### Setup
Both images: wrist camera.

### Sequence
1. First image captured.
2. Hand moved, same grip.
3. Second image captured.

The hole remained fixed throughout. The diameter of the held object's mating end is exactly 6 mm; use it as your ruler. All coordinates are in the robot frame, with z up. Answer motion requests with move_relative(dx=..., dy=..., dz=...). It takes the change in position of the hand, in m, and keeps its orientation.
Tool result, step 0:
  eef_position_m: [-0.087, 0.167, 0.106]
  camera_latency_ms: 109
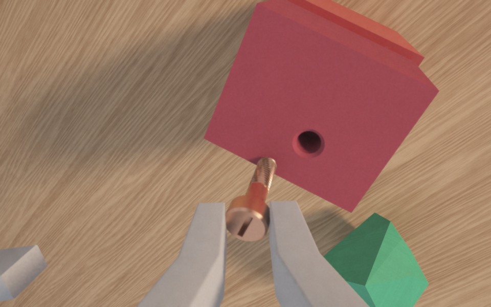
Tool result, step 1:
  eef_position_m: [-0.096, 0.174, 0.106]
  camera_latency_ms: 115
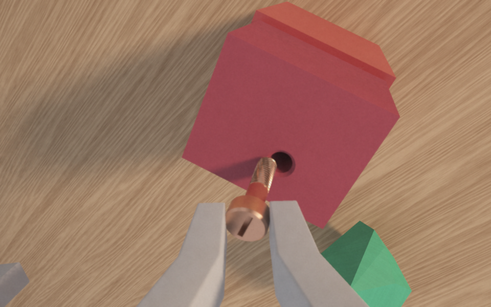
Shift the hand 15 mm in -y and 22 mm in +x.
move_relative(dx=0.022, dy=-0.015, dz=0.000)
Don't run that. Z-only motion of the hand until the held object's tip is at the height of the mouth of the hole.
move_relative(dx=0.000, dy=0.000, dz=-0.001)
